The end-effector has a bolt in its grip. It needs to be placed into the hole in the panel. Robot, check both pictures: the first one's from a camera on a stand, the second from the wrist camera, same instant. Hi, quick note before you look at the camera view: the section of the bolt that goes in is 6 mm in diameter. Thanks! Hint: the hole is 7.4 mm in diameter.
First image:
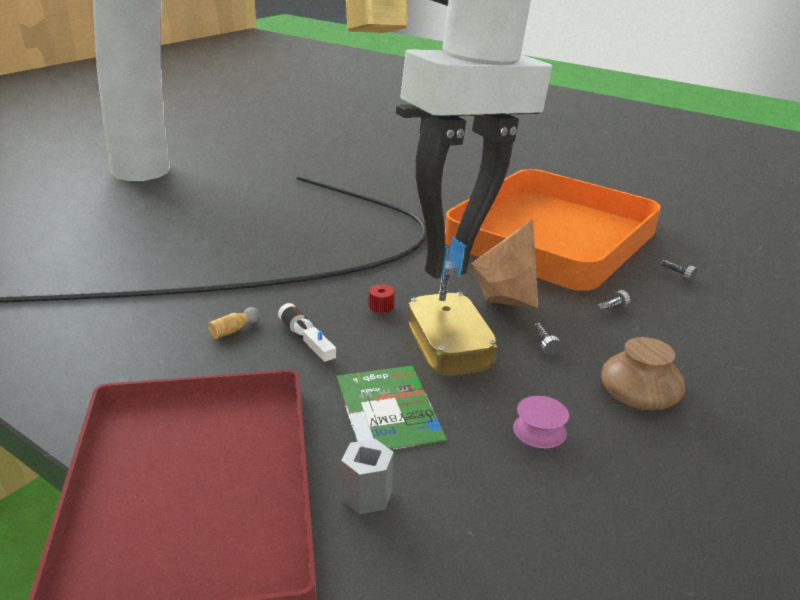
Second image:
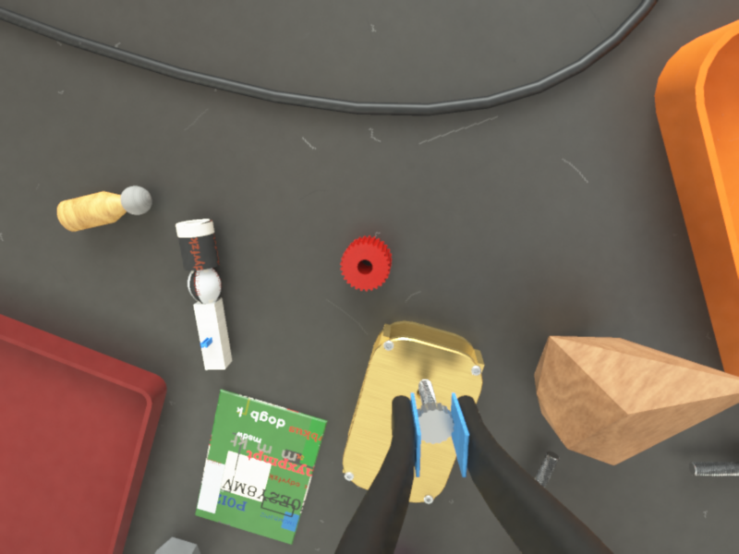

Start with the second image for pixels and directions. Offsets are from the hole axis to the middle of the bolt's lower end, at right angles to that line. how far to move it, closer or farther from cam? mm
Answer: farther, 7 mm

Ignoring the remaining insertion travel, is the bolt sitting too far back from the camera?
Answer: No.

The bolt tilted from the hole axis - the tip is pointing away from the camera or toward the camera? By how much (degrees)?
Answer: 0.5° toward

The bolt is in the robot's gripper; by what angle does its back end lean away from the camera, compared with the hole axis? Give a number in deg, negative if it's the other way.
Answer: +0.5

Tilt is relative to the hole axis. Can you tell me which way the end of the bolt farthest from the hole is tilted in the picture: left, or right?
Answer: Right

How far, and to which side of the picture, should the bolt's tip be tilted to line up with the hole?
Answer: 5.6° to the right
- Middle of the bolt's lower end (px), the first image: (442,299)
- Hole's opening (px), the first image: (446,308)
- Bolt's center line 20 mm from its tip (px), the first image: (445,276)
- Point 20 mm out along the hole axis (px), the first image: (448,286)
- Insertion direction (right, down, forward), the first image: [-0.03, 0.86, 0.51]
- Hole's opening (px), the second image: (425,393)
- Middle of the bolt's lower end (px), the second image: (425,385)
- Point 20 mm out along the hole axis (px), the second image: (425,419)
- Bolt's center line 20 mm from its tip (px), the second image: (431,411)
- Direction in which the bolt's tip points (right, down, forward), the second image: [0.00, -0.28, 0.96]
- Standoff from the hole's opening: 5 mm
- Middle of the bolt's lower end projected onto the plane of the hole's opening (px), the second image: (424,380)
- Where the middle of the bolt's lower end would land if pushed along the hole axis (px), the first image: (441,304)

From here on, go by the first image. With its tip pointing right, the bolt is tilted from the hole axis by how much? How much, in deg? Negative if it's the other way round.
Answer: -4.7

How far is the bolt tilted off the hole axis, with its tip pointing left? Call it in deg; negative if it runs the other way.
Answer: +4.7
